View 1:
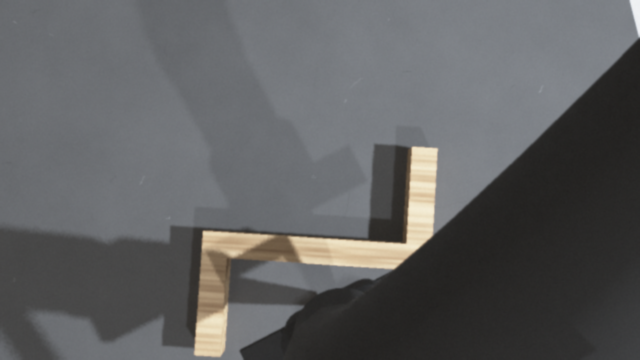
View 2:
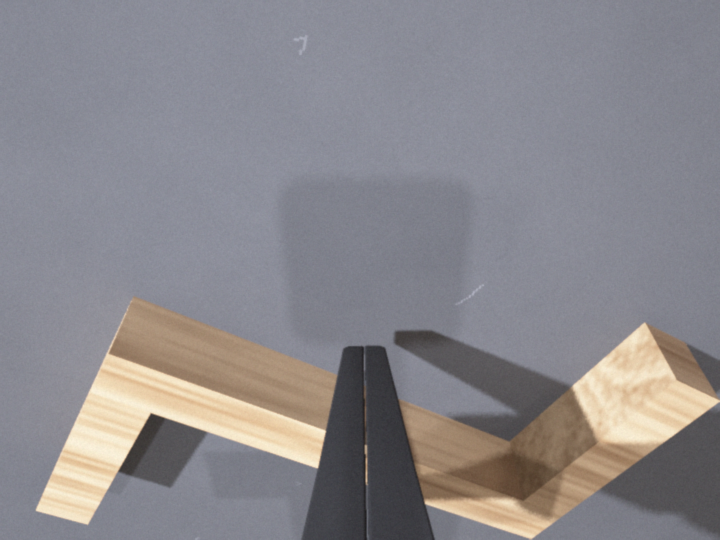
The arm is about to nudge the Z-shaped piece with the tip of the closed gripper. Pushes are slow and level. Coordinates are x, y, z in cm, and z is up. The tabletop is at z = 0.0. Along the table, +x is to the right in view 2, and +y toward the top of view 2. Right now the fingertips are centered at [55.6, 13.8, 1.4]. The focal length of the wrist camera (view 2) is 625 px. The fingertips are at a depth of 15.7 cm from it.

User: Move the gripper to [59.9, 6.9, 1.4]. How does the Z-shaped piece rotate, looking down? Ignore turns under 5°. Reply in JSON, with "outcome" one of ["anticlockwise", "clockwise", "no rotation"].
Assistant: {"outcome": "clockwise"}

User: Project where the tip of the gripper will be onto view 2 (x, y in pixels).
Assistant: [496, 506]
